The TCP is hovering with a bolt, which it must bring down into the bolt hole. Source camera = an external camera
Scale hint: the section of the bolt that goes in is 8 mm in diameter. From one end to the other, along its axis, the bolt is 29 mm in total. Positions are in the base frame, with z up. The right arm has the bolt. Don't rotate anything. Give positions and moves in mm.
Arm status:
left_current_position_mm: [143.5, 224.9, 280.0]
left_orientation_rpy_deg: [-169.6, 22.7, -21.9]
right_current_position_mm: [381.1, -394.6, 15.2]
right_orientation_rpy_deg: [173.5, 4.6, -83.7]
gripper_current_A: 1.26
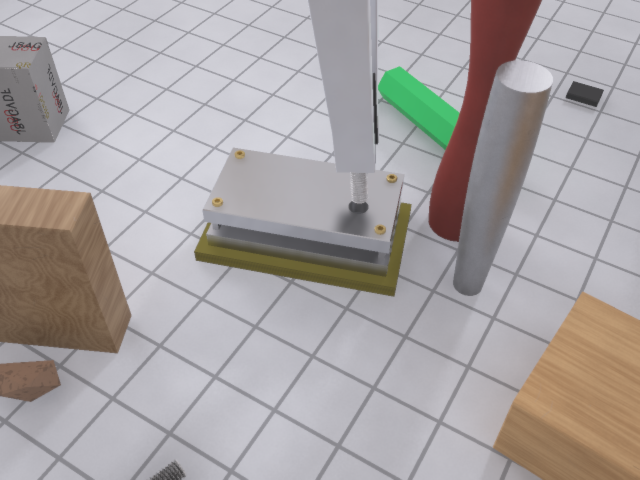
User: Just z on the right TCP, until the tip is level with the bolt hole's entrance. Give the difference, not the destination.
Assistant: [0.0, 0.0, -1.6]
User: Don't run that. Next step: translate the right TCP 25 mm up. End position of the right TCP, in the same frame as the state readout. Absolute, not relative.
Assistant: [381.1, -394.6, 40.2]
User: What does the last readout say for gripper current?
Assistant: 1.26 A
